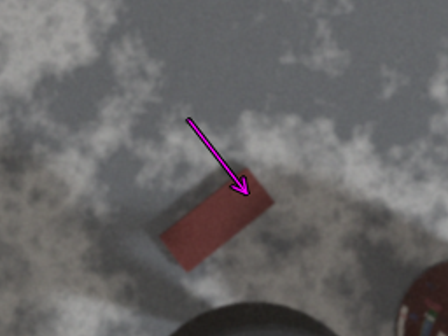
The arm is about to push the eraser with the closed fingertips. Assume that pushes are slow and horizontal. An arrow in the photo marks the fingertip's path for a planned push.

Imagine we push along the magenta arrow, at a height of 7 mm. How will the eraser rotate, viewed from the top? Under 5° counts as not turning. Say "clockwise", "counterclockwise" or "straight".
clockwise
